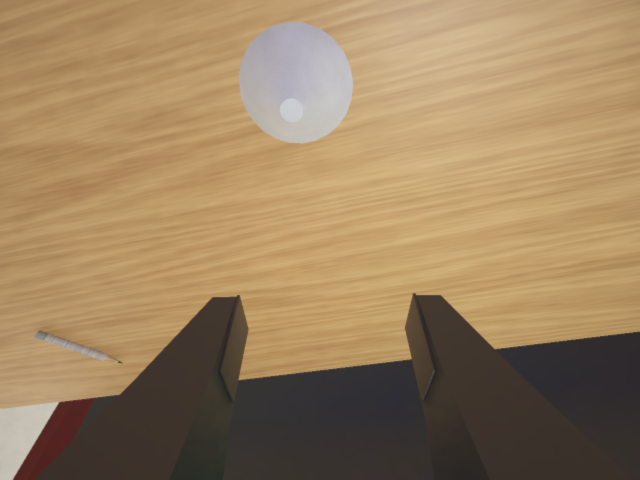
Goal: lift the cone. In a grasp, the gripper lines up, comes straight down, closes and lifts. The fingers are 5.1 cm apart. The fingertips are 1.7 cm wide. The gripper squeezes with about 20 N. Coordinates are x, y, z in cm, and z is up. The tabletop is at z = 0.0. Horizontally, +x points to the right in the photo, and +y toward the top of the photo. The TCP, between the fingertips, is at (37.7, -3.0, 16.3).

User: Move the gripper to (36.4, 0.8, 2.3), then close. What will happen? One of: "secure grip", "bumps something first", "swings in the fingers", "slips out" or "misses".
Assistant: slips out

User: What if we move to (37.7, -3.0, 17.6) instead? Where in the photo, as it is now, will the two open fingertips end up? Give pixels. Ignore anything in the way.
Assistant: (236, 349) and (417, 348)

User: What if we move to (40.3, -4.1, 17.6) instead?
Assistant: (327, 371) and (496, 370)
